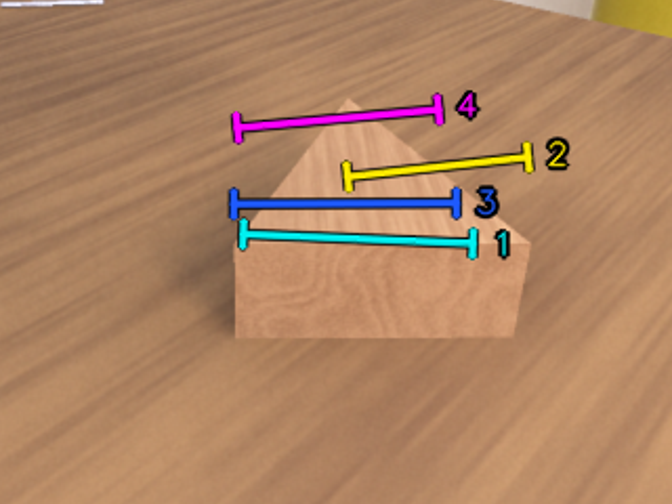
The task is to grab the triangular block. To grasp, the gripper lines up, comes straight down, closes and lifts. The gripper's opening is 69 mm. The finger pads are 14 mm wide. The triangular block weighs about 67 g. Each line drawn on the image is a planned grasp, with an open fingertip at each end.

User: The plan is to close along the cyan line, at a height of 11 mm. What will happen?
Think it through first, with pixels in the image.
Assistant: Open fingertips: (243, 234) and (472, 243)
Way in: clear.
The fingers overlap it by 19 mm from their tips.
Width at the pads: 55 mm
Once gripped, the pads press on it about 20° from head-on.
Weight: about 67 g
Center of mass: (365, 229), 1 mm horizontally from the middle of where it's gripped
The pads can hold that.
Answer: It's held firmly, and lifts cleanly.
